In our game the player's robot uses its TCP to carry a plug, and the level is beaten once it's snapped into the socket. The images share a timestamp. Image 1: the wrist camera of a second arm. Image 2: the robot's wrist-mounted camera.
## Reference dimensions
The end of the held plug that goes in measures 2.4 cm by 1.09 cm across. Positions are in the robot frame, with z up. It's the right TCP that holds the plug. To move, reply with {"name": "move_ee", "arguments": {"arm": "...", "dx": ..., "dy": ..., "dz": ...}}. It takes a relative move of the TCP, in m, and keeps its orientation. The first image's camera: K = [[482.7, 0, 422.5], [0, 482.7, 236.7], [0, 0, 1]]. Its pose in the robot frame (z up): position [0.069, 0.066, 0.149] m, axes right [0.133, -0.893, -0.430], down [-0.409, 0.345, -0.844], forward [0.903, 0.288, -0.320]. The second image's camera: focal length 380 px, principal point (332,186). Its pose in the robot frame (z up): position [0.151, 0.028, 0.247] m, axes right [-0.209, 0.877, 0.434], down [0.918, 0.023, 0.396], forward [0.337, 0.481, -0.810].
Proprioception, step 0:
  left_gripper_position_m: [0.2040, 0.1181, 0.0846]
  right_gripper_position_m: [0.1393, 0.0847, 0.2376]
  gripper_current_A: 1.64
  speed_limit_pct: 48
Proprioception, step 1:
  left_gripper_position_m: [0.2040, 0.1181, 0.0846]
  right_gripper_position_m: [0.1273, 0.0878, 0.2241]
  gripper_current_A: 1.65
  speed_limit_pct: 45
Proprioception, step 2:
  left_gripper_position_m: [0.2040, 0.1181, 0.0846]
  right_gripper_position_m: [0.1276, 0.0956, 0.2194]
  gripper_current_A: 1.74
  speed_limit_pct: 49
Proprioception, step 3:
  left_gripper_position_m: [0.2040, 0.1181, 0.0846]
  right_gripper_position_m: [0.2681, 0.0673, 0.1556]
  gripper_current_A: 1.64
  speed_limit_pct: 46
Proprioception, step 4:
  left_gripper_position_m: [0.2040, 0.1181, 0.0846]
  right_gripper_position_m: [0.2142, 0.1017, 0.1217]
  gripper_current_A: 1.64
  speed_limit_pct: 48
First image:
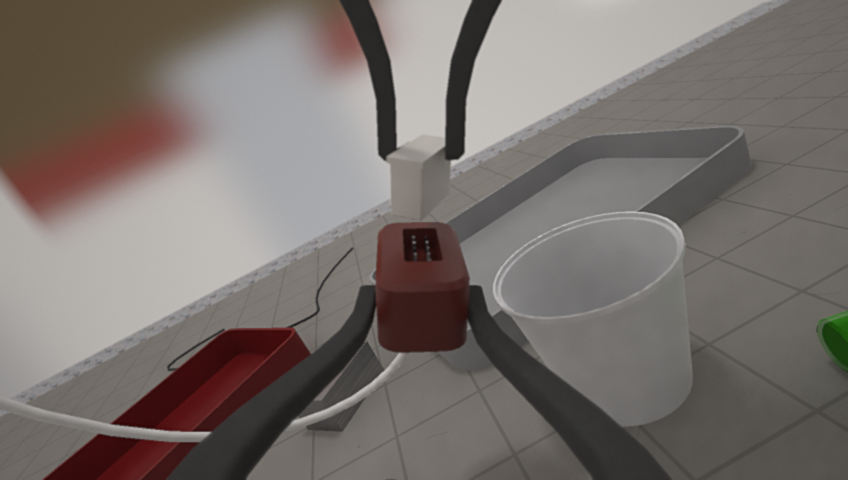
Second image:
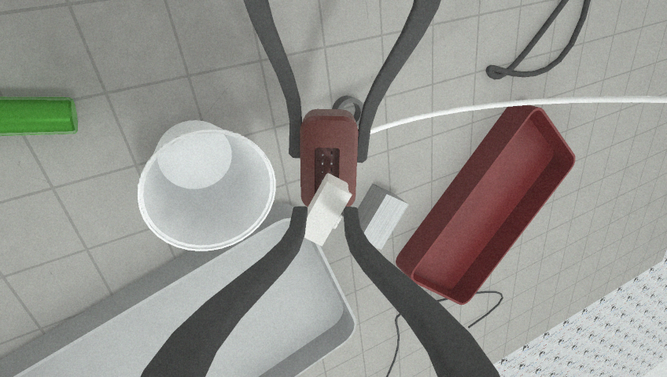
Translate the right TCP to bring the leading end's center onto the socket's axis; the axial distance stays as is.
{"name": "move_ee", "arguments": {"arm": "right", "dx": -0.0096, "dy": -0.0012, "dz": -0.0006}}
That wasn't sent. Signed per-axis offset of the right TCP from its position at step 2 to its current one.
[0.0866, 0.0061, -0.0977]
